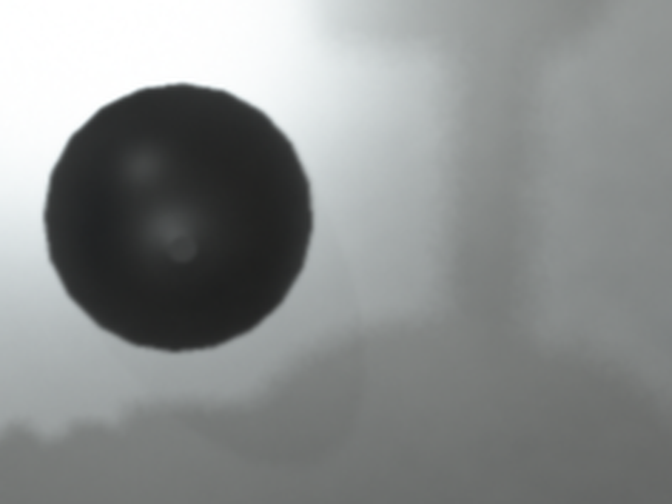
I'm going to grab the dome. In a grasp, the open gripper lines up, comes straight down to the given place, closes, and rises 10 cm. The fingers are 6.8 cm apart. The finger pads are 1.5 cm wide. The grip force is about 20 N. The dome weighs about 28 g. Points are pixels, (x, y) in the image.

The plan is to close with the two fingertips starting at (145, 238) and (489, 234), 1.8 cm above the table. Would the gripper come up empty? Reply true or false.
true
